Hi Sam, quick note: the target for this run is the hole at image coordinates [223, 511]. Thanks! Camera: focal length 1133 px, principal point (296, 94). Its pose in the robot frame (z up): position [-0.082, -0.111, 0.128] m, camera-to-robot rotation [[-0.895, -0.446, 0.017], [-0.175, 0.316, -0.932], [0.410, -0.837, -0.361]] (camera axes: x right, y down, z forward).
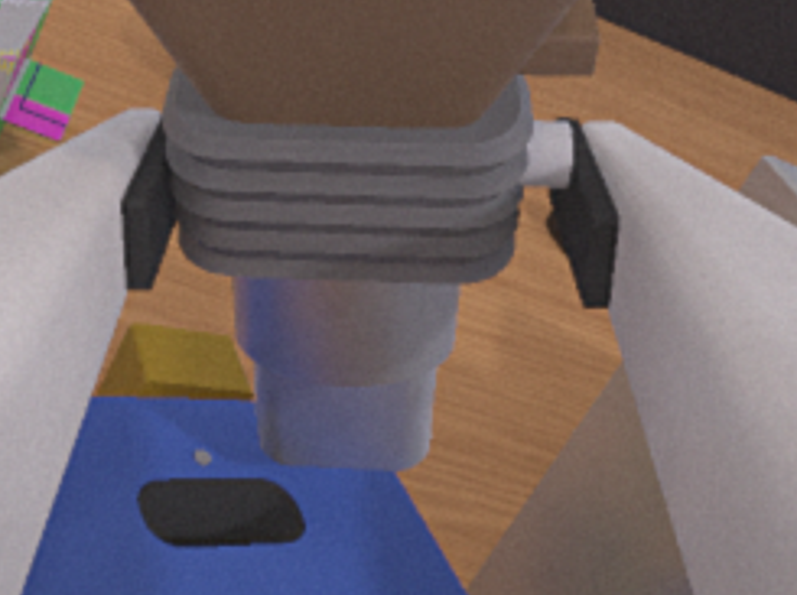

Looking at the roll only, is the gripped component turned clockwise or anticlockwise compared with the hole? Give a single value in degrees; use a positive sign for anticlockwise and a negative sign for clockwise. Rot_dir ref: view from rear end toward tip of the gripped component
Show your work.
Across its tip, its midline runs from (262, 433) to (424, 440)
Matched to the hole, that would run from (267, 464) to (416, 410)
So it's rolled about 26° clockwise
Answer: -26
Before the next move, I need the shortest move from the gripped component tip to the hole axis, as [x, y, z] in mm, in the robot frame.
[8.7, 8.5, 0.0]
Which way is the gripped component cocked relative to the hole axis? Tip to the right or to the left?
right
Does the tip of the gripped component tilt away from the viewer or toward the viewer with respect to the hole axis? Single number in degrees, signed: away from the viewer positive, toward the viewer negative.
+26
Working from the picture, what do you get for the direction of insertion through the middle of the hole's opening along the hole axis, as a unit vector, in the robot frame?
[0.00, 0.00, -1.00]
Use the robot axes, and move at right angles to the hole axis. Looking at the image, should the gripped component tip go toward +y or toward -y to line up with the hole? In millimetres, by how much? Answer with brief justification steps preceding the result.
Move to the right ≈ -7.3 mm, along [-0.99, 0.15, 0.00]
Move away from the viewer ≈ -9.7 mm, along [-0.15, -0.99, 0.00]
y: -7.3 × 0.15 + -9.7 × -0.99 = 8.5 mm
Answer: +y, 8.5 mm
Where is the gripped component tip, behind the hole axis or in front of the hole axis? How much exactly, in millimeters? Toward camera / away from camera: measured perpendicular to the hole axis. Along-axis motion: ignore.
behind, 9.7 mm
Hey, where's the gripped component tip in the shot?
(343, 437)
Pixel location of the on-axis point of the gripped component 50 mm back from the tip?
(346, 94)
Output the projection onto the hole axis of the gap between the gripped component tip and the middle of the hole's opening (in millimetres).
9.3 mm
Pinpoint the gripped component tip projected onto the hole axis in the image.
(258, 448)
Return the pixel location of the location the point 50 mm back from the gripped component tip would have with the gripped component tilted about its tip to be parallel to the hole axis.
(566, 55)
